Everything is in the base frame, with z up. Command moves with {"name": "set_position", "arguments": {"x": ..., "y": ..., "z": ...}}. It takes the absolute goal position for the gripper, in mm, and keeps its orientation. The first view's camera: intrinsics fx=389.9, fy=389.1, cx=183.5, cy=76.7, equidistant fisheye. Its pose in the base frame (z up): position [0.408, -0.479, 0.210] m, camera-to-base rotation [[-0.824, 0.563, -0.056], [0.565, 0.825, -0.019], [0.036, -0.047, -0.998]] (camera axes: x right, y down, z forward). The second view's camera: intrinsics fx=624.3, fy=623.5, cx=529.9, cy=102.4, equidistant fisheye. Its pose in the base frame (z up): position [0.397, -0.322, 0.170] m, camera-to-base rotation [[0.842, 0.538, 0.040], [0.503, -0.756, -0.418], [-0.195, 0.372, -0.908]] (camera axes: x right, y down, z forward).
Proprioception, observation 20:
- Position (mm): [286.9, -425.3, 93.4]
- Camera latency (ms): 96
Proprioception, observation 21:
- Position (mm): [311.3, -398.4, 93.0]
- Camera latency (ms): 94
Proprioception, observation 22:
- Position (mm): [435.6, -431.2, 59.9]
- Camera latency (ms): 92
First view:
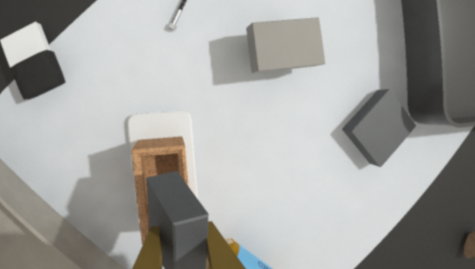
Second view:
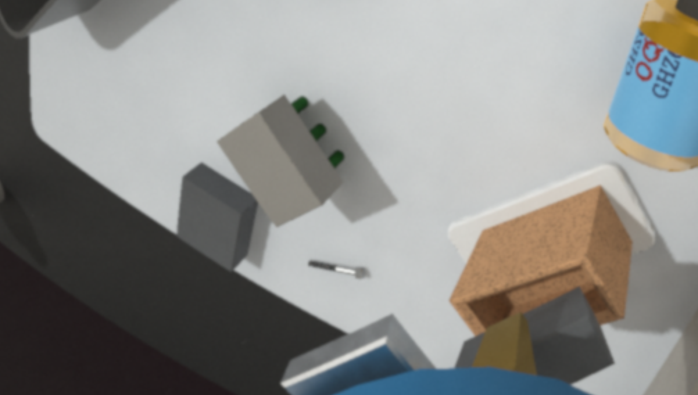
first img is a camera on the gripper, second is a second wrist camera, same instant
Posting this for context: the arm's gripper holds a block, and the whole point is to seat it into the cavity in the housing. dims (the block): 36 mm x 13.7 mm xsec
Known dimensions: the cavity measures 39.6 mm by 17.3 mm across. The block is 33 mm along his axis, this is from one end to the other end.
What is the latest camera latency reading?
92 ms
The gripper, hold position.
{"name": "set_position", "arguments": {"x": 435.6, "y": -431.2, "z": 59.9}}
